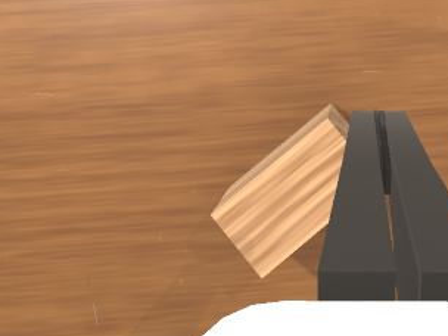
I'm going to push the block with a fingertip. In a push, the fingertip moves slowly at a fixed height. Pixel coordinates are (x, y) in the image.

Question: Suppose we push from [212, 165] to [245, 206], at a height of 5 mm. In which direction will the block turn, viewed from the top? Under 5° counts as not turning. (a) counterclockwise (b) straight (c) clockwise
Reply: a

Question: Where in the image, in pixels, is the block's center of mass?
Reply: [299, 184]
